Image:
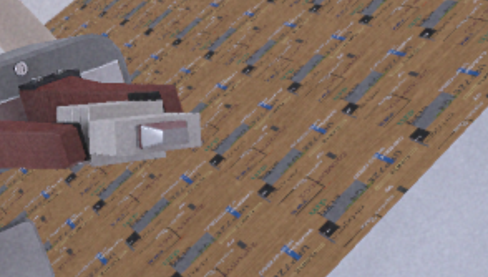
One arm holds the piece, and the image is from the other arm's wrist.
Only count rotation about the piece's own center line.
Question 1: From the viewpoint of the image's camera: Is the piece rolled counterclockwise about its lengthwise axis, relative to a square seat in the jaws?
no
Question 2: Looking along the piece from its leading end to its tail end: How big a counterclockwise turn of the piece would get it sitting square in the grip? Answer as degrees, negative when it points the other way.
15
